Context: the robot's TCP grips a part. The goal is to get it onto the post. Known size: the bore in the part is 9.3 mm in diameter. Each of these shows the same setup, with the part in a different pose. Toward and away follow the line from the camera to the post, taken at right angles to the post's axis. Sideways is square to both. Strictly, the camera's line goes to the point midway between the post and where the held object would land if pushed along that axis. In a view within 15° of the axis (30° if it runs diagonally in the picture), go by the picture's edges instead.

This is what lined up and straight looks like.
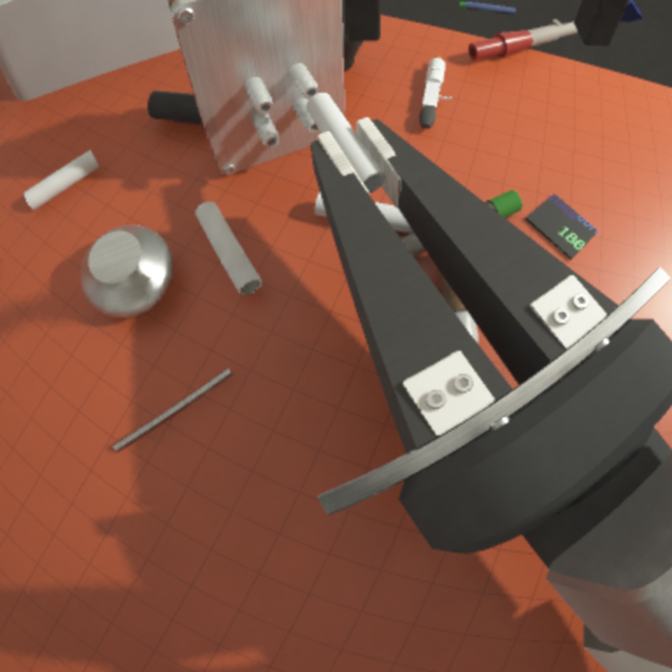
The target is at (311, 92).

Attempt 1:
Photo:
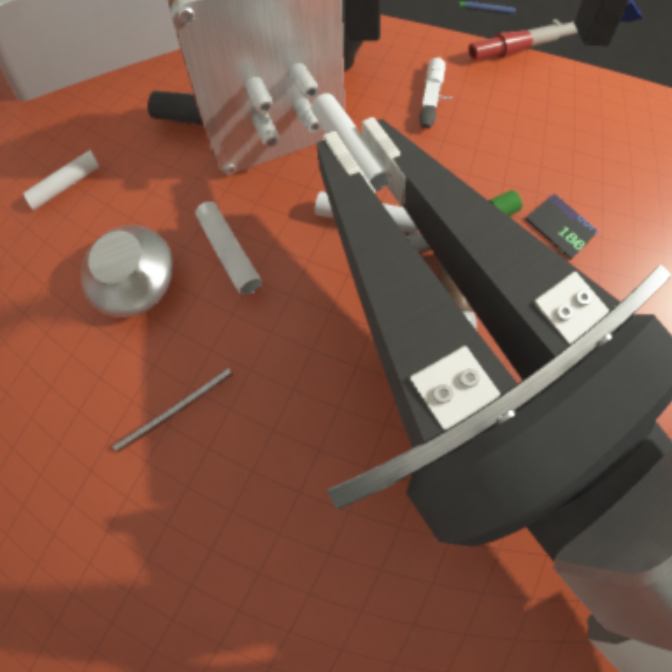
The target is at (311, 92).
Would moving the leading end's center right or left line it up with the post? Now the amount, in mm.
Left, 1 mm
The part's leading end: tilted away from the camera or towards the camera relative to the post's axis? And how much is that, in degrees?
0°
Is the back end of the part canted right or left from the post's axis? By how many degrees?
Right, 1°

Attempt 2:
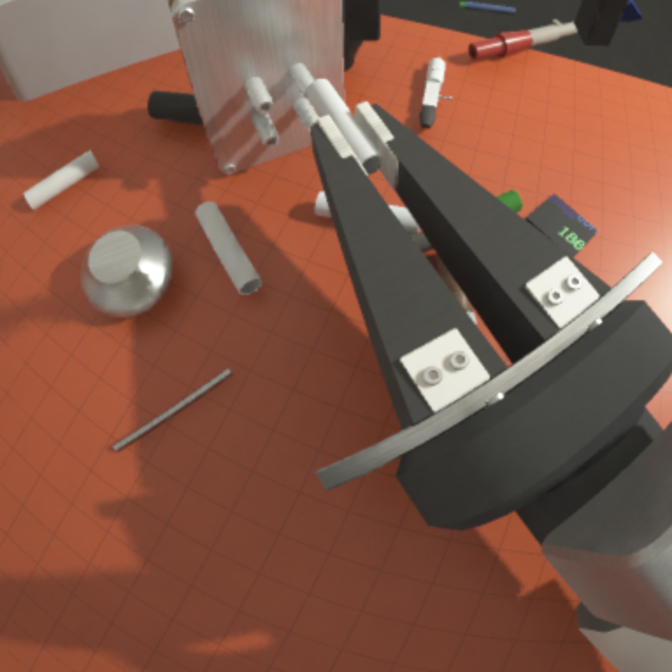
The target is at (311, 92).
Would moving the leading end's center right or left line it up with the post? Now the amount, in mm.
Left, 3 mm
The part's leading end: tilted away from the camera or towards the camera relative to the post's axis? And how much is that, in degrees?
0°
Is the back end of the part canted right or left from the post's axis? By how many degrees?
0°

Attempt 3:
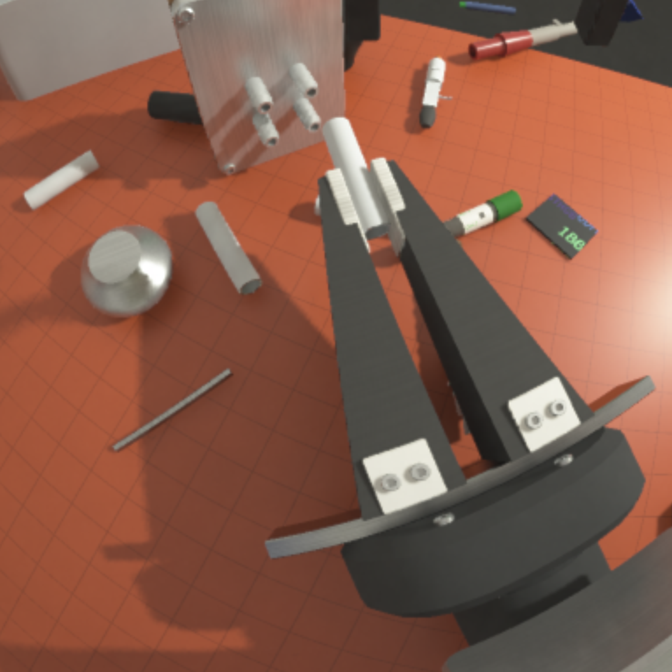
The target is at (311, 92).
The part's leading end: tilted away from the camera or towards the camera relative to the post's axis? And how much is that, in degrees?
Towards, 3°
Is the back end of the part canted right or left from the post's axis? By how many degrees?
Left, 11°

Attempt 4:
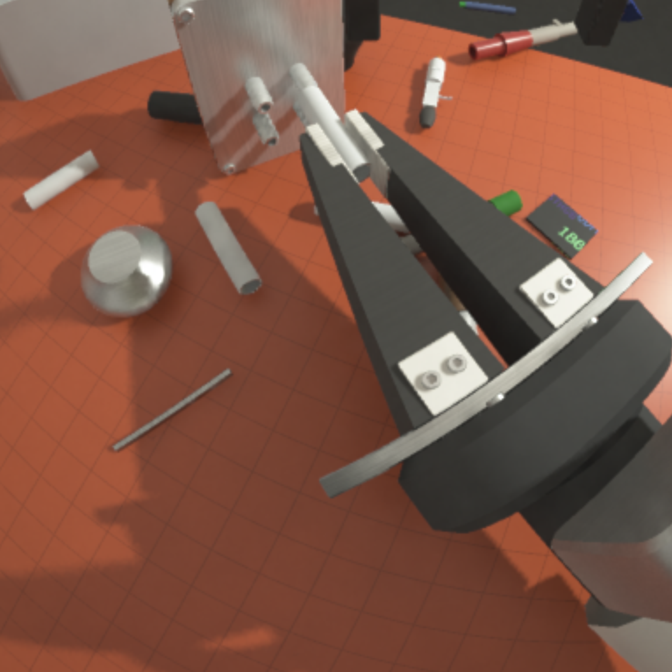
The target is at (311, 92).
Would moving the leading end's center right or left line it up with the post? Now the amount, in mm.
Right, 2 mm
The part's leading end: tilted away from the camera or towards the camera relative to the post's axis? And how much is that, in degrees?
0°
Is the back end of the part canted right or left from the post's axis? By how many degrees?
0°

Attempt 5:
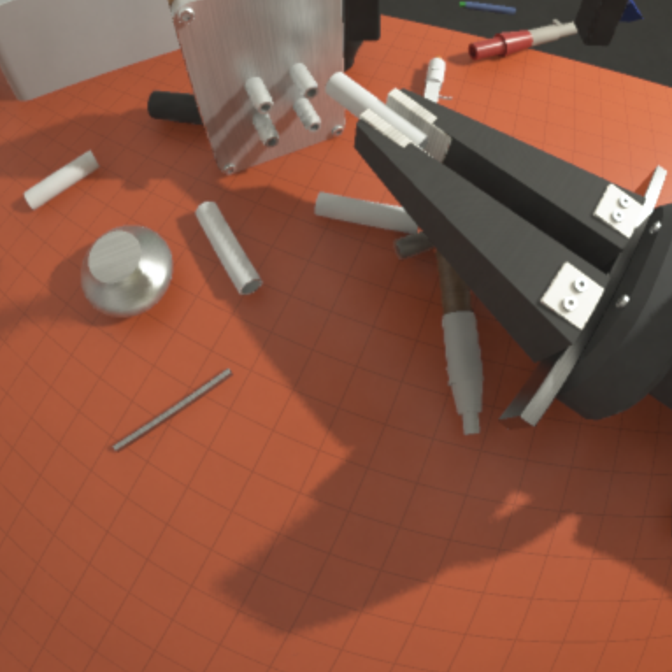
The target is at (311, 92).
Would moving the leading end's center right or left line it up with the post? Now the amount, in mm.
Left, 11 mm
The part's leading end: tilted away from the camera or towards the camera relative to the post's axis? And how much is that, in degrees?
Towards, 14°
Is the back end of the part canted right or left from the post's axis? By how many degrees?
Right, 15°

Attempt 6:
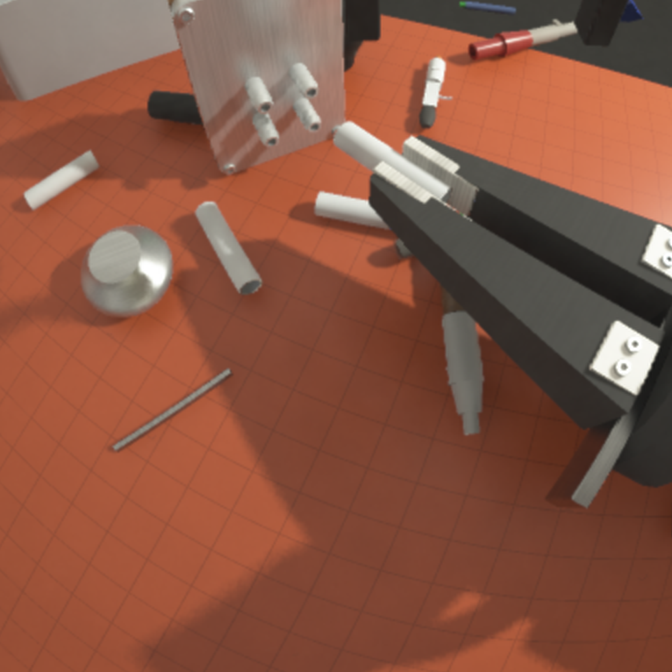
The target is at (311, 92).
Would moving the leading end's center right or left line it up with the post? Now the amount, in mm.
Left, 2 mm
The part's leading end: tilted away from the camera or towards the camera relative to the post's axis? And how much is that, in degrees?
Towards, 8°
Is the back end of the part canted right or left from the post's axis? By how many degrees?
Right, 18°

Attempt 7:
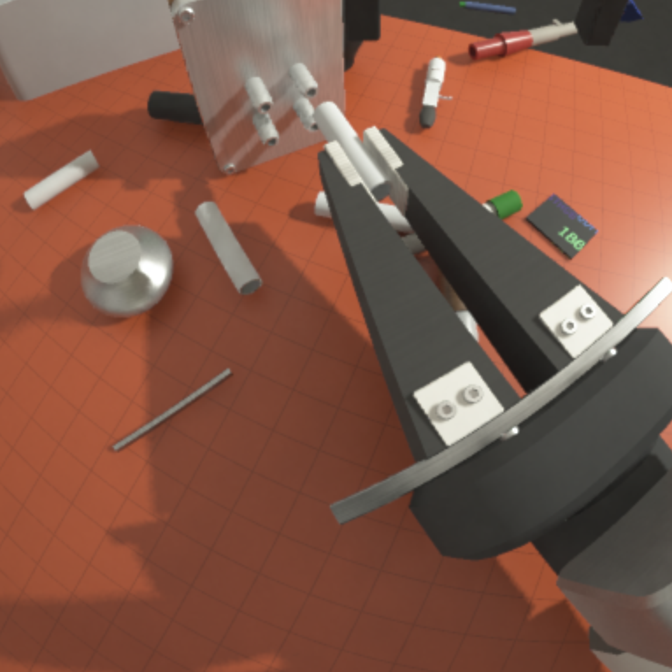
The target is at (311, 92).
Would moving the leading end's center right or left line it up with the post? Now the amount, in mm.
0 mm
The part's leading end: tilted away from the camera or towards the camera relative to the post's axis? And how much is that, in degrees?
Away, 1°
